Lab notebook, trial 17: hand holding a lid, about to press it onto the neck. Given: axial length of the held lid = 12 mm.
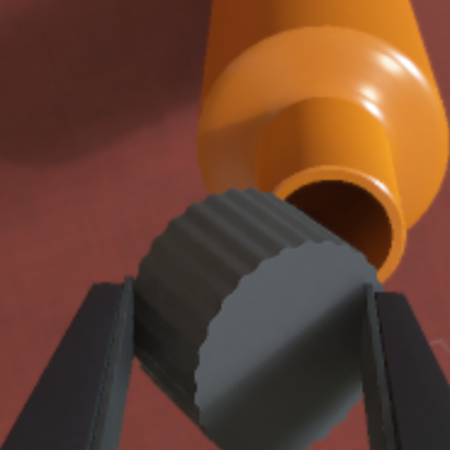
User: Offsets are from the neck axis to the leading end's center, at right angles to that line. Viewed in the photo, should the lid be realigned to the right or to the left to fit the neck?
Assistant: Right
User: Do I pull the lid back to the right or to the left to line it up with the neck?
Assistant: right
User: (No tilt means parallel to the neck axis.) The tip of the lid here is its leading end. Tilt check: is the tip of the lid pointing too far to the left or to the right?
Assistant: left
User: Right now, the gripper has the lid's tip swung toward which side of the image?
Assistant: Left
